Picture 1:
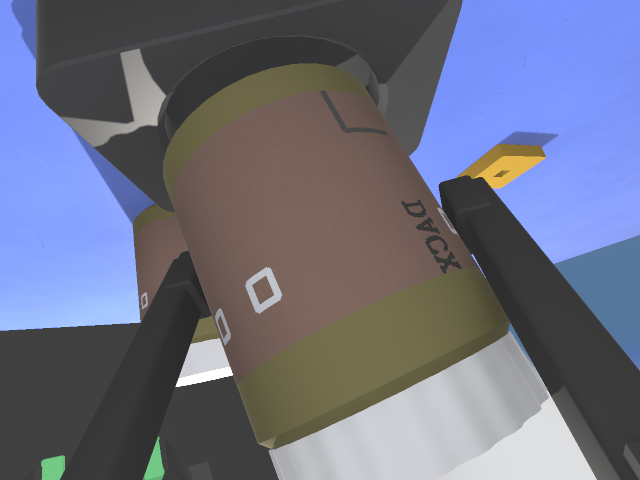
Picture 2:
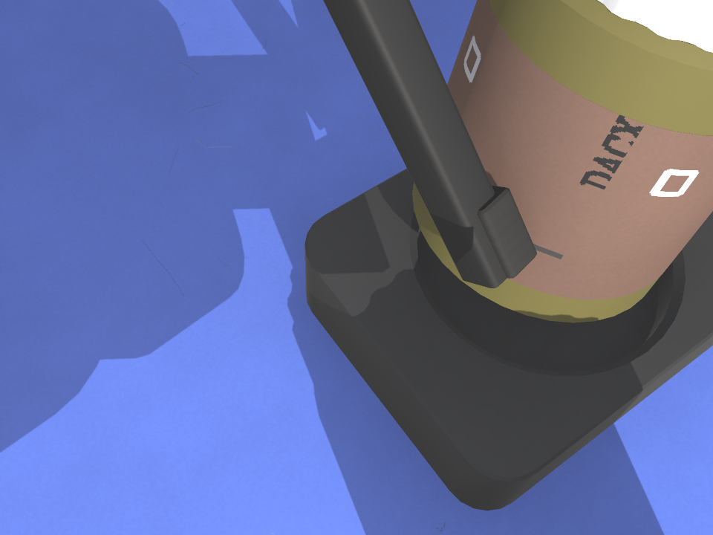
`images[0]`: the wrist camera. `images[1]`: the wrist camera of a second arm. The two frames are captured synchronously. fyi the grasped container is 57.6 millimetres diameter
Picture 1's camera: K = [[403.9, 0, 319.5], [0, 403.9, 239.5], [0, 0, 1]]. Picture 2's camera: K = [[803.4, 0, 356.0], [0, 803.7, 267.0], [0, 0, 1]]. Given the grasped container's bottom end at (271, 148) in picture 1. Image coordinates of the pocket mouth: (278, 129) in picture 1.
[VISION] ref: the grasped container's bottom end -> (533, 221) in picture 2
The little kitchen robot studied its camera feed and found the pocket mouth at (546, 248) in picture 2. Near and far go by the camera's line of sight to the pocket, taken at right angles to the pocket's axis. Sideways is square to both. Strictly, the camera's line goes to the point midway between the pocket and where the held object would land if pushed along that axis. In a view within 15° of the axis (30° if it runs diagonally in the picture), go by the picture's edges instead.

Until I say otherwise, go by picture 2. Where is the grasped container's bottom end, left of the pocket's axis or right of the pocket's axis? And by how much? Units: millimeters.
left, 5.1 mm
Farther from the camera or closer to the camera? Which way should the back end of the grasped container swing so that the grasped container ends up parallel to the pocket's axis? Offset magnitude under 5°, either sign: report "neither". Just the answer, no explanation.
closer
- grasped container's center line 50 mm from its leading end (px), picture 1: (353, 317)
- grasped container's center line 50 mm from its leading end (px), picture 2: (635, 38)
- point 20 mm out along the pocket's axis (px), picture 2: (570, 198)
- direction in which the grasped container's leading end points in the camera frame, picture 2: [-0.19, 0.61, 0.77]
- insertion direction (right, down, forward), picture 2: [-0.04, 0.51, 0.86]
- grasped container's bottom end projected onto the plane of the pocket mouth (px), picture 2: (525, 241)
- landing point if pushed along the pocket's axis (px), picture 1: (265, 122)
